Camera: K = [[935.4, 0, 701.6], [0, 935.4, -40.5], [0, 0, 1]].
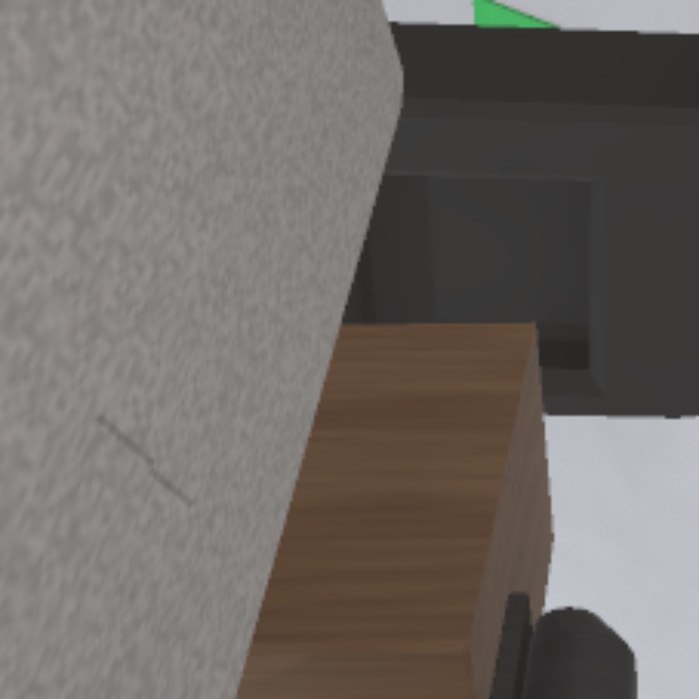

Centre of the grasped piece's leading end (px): x=402, y=435
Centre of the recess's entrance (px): x=469, y=288
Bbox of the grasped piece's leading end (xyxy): [232, 319, 554, 539]
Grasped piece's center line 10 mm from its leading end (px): x=353, y=578
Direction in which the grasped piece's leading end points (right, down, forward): [-0.01, -0.36, 0.93]
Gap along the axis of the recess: 21 mm
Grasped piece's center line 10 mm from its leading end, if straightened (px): x=353, y=578
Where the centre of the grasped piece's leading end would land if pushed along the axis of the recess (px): x=470, y=235
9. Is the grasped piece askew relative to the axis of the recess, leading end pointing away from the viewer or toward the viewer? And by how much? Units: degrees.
0.0°
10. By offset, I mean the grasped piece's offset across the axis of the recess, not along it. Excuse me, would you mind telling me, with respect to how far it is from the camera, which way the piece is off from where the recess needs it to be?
Too near the camera
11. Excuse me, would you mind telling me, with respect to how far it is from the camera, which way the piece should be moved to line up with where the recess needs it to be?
Farther from the camera
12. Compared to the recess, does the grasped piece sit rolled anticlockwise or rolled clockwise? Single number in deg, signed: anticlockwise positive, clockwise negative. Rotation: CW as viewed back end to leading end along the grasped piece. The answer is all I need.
3.0
